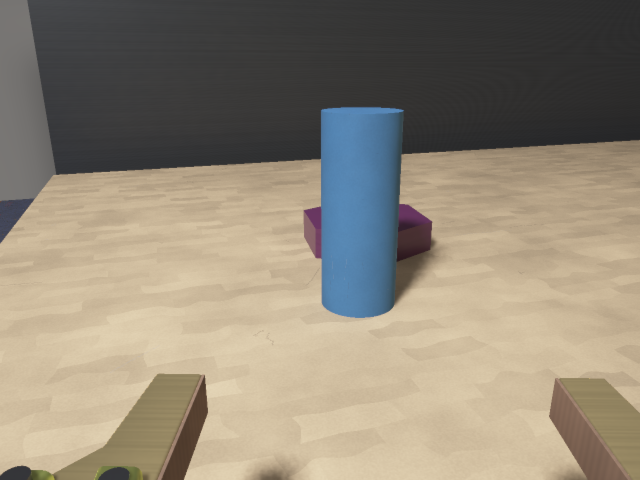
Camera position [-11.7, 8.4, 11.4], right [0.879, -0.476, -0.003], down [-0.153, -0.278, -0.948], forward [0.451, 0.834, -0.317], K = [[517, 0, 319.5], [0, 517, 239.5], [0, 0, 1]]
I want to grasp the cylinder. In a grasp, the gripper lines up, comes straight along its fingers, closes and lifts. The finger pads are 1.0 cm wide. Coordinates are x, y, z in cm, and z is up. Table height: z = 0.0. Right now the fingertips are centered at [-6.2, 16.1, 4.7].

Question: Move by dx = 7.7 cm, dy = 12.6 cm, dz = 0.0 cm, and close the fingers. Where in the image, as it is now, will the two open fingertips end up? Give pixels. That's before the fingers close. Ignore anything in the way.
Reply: [286, 210] and [438, 211]

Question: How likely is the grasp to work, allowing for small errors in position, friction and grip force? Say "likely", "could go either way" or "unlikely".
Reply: likely

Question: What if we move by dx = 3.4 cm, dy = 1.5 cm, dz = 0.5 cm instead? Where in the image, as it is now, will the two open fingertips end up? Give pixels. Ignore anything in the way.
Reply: [315, 311] and [595, 313]

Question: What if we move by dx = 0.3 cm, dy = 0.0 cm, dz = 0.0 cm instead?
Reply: [218, 390] and [559, 394]

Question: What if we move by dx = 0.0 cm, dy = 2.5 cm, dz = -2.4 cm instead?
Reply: [186, 423] and [460, 426]

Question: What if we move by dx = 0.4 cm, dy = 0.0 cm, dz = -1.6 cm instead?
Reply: [230, 448] and [554, 452]

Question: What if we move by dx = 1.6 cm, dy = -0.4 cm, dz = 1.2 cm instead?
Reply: [282, 333] and [628, 336]
